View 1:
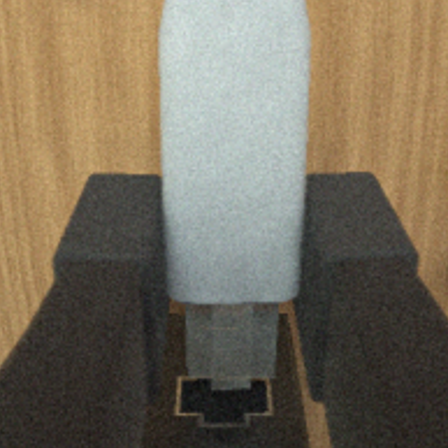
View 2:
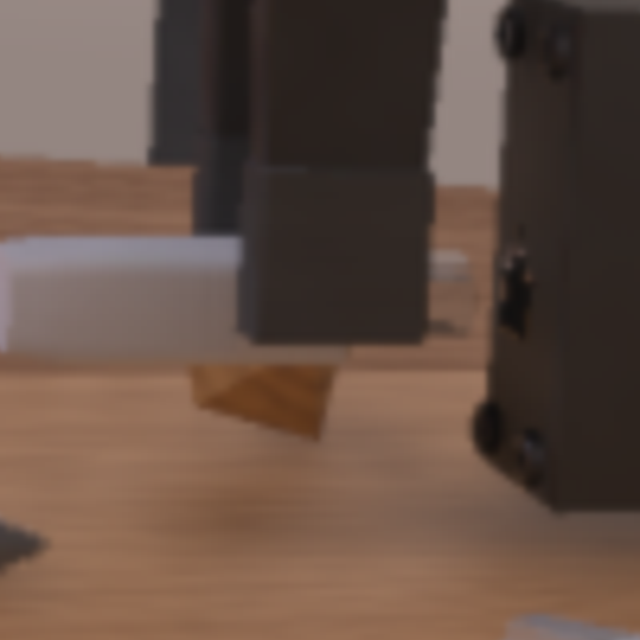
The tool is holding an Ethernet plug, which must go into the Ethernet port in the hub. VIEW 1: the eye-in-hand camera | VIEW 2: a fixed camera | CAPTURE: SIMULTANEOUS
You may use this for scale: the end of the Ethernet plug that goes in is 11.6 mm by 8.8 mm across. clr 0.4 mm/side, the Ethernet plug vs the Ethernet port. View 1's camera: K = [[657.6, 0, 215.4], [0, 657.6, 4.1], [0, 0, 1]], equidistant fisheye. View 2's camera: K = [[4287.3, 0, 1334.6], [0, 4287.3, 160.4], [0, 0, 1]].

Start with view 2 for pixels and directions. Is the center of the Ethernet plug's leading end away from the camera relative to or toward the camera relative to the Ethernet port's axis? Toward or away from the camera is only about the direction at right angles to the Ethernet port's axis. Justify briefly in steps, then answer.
View 2: tip at [462, 301], Ethernet port at [515, 303]
View 1: tip at [230, 364], Ethernet port at [223, 396]
Let g be the gap along the axis, d the offset away from view 2's camera, and s the offset downward in view 2
s ≈ -0.1 mm
In view 2 it looks 6.2 mm out along the axis: 0.96 g + 0.28 d = 6.2
In view 1 it looks 0.9 mm across the axis (right is positive): 0.98 d - 0.18 s = 0.9
Solving: g = 6.2 mm, d = 0.9 mm
Answer: Away
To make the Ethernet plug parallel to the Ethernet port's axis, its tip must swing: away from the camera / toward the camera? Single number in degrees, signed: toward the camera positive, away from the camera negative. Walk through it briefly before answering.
If it were straight, the Ethernet plug would be seen about 75° from end-on
It's seen about 75° from end-on
Its tail end leans 75 - 75 = 0°
Answer: 0
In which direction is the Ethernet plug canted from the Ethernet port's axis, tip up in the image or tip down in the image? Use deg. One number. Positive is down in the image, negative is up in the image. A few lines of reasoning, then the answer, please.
Tip at [462, 301]
50 mm back along its center line: [32, 298]
If it were straight, that would be at [32, 298]
The difference has a component of 0.0 px down in the image
At about 8.75 px/mm, that's 0.0 / 8.75 = 0.0 mm
Its tail end leans asin(0.0 / 50) = 0° that way
Answer: 0
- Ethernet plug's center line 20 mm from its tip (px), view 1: [232, 244]
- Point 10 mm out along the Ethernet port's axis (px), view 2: [433, 302]
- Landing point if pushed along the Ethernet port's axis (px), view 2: [513, 302]
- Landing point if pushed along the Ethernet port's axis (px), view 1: [230, 396]
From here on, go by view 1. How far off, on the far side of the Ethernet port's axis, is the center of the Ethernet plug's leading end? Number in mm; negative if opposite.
0.0
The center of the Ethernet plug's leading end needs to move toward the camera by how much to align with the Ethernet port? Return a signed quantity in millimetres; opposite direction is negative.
0.0
